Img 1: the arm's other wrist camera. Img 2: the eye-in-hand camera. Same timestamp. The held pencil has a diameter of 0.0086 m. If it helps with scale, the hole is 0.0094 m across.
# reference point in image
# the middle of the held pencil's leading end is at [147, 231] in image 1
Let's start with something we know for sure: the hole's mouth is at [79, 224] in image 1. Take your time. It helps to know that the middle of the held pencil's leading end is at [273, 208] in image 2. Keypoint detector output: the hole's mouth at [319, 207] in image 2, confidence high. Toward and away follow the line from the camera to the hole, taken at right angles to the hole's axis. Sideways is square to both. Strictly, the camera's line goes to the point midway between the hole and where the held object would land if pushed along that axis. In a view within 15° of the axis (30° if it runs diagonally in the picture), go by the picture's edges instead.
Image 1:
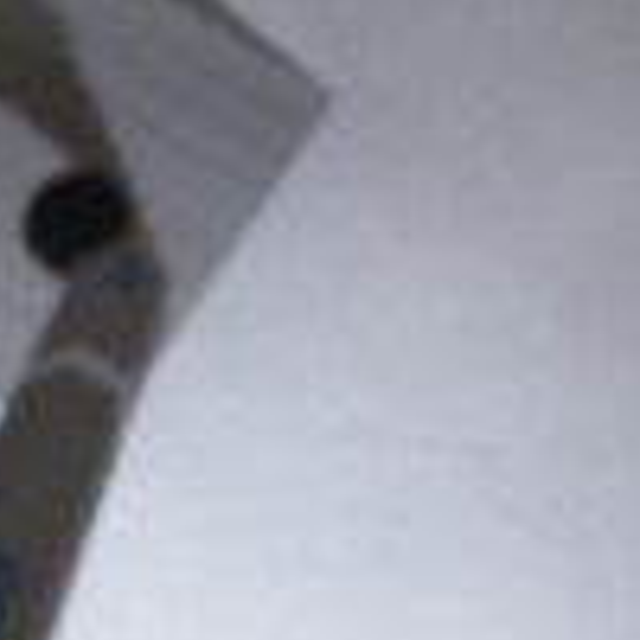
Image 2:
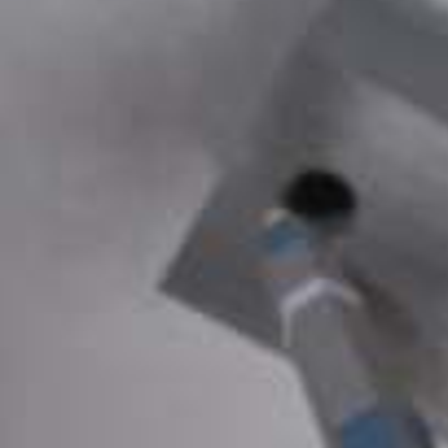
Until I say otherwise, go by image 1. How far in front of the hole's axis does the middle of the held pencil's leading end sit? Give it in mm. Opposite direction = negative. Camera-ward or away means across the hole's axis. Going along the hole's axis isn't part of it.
-3.2

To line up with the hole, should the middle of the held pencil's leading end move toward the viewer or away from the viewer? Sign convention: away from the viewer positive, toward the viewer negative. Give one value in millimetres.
-3.2

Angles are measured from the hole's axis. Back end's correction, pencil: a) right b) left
a

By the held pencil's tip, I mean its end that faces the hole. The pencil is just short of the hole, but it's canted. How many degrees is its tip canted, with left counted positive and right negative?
-14°
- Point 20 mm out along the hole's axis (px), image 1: [113, 289]
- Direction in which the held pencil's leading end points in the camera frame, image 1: [0.27, -0.28, 0.92]
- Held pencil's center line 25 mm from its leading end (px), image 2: [297, 262]
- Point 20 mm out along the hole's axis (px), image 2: [296, 254]
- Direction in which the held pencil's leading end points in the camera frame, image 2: [-0.27, -0.24, 0.93]
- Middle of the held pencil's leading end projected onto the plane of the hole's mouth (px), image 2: [274, 205]
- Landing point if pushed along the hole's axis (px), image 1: [145, 227]

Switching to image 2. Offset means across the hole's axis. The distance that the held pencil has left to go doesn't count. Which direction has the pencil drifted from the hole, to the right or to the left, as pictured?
It has drifted to the left.

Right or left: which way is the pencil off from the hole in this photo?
It's off to the left.
